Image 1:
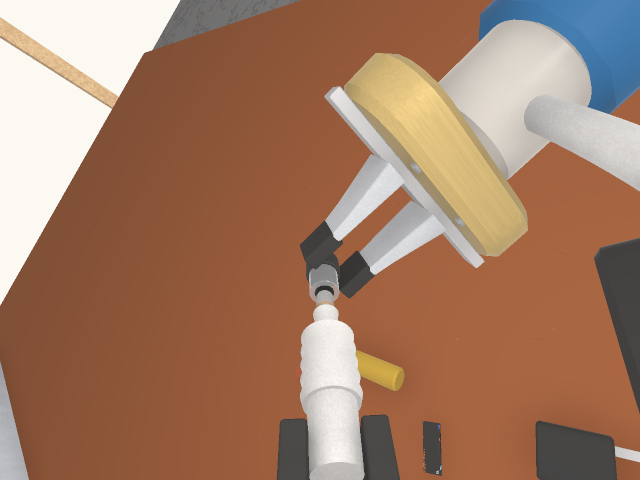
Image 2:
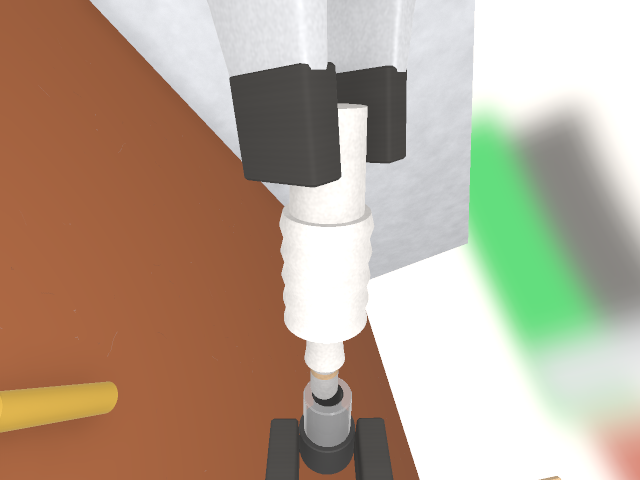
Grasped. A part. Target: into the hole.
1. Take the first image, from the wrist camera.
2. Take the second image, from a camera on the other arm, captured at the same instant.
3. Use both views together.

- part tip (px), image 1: (324, 295)
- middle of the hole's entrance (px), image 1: (324, 293)
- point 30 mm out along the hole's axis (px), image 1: (327, 342)
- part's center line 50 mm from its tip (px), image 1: (331, 390)
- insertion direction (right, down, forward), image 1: [-0.03, -0.51, 0.86]
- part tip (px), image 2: (324, 389)
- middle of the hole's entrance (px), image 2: (327, 393)
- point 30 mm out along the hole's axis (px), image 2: (329, 307)
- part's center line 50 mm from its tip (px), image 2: (326, 232)
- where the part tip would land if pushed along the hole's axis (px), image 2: (324, 390)
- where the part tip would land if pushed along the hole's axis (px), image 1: (324, 295)
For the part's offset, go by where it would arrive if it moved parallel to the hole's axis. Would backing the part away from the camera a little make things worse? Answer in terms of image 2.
Yes
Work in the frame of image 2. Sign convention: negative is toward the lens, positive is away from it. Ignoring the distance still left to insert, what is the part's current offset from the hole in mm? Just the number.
0.8
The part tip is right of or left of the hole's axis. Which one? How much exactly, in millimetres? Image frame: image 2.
left, 1.0 mm
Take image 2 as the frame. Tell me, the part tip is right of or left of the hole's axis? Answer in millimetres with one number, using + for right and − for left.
-1.0
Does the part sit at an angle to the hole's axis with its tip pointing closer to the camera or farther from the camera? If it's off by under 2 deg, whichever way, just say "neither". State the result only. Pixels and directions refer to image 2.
neither
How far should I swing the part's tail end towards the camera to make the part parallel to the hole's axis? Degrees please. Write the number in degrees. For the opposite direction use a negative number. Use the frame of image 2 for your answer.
0
